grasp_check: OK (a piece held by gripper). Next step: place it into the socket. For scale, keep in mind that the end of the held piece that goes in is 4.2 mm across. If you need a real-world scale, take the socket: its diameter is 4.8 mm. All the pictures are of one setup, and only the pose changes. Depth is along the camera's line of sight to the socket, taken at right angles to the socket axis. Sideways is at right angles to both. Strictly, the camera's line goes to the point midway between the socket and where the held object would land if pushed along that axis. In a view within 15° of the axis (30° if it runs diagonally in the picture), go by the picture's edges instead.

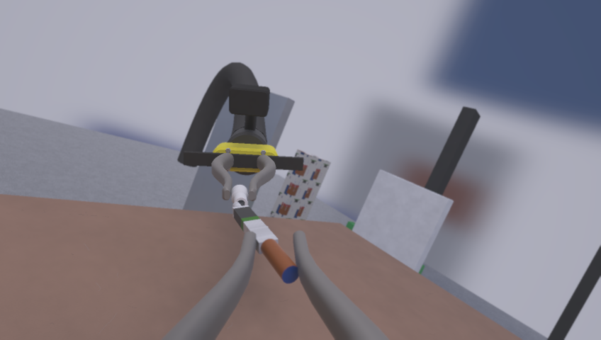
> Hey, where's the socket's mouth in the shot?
(241, 203)

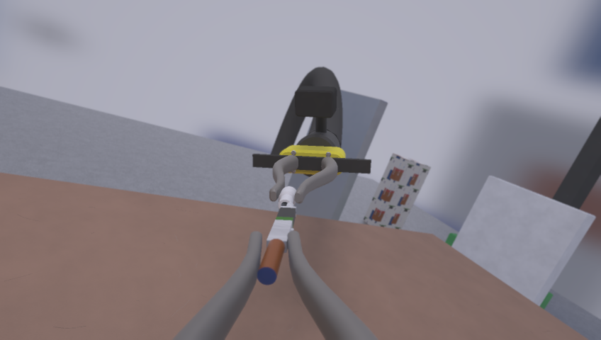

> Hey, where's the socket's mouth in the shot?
(284, 205)

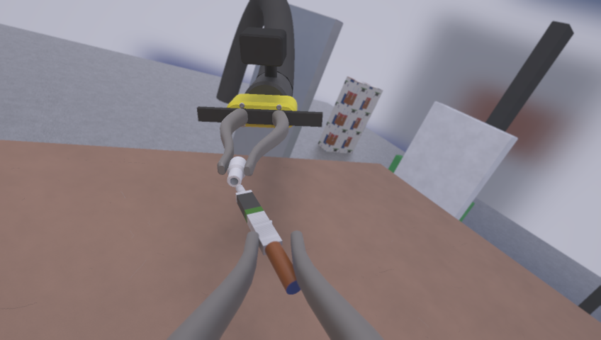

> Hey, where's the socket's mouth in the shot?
(234, 181)

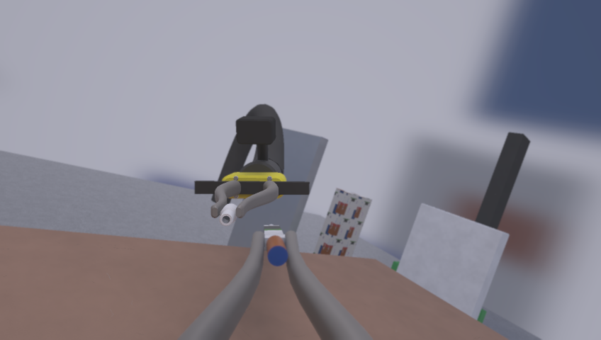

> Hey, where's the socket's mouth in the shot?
(226, 219)

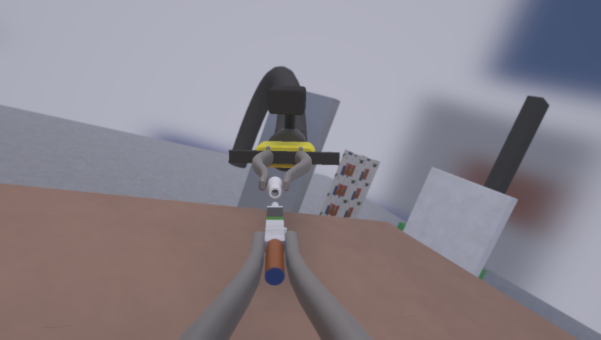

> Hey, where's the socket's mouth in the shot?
(275, 192)

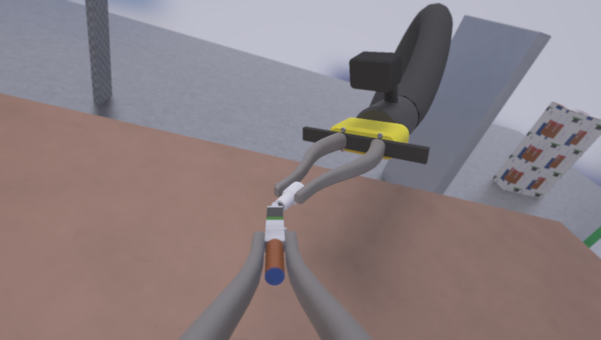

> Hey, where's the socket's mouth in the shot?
(280, 206)
